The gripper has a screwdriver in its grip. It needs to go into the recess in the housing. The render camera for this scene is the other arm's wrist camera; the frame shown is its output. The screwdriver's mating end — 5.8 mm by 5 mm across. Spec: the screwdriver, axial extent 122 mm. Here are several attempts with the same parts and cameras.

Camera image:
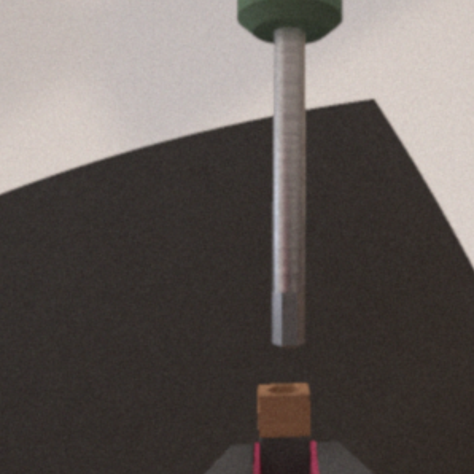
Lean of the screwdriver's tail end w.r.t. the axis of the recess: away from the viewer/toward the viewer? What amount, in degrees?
Toward, 1°
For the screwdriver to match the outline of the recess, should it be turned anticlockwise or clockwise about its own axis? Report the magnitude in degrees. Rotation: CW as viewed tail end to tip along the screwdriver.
Clockwise, 1°

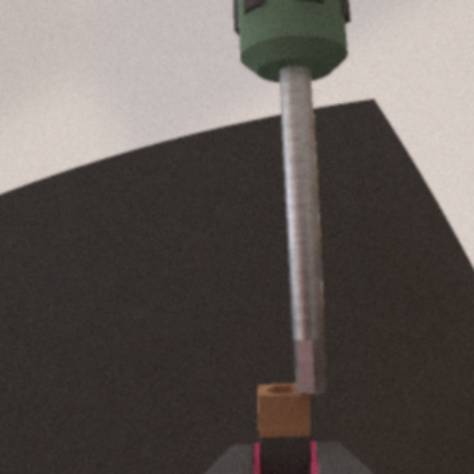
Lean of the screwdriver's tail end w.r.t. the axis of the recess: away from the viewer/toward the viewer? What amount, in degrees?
Away, 1°
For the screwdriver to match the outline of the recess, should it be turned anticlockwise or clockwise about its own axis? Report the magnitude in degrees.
Anticlockwise, 21°

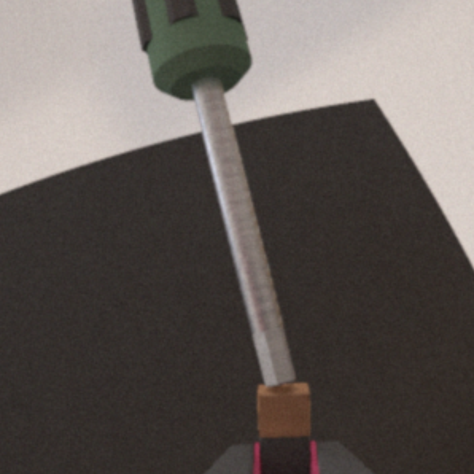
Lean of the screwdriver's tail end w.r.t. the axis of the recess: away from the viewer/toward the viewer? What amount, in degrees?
Away, 8°
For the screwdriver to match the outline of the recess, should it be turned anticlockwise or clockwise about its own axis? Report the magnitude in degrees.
Clockwise, 18°

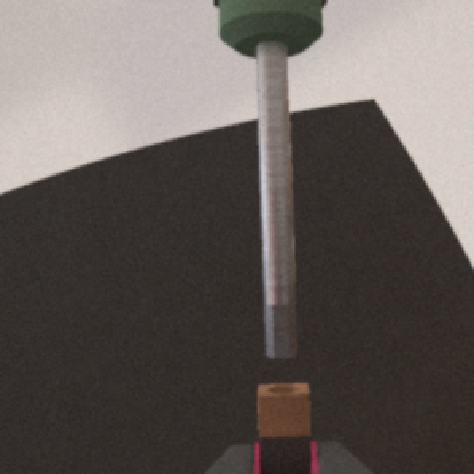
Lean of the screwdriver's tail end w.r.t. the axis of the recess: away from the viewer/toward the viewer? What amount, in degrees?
0°
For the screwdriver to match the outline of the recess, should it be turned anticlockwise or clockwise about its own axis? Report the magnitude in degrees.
0°

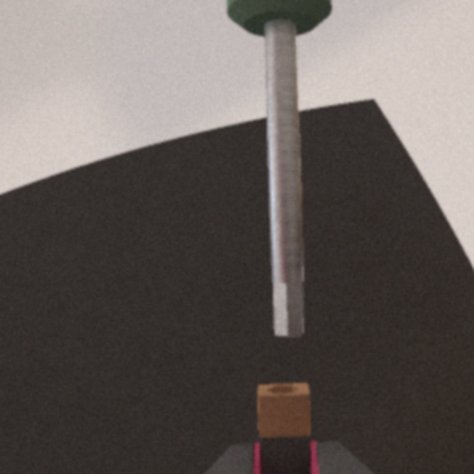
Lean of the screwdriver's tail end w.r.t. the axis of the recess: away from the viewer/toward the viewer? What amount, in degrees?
Toward, 2°
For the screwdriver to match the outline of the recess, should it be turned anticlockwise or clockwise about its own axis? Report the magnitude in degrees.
Clockwise, 21°

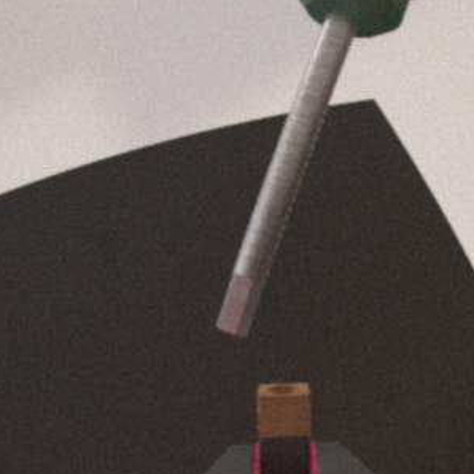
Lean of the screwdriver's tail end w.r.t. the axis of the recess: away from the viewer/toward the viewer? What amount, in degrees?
Toward, 1°
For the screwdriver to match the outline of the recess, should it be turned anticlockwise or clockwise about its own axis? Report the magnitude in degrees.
Anticlockwise, 13°

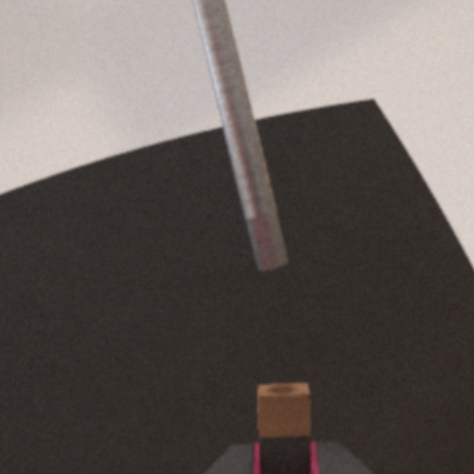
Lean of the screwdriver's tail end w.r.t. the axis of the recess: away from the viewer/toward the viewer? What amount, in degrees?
Toward, 8°
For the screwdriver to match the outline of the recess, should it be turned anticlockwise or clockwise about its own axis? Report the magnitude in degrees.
Anticlockwise, 9°

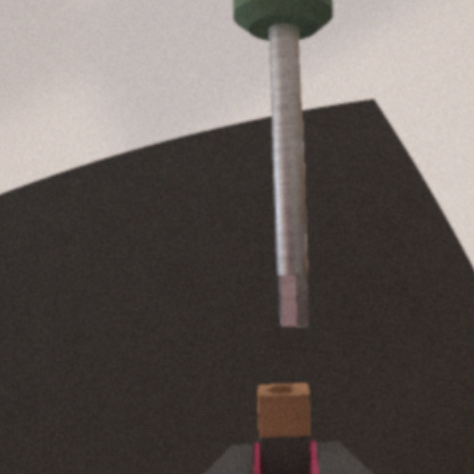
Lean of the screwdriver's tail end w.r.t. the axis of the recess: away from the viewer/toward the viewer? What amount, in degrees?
0°
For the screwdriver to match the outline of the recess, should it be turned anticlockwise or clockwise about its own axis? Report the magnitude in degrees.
Anticlockwise, 21°
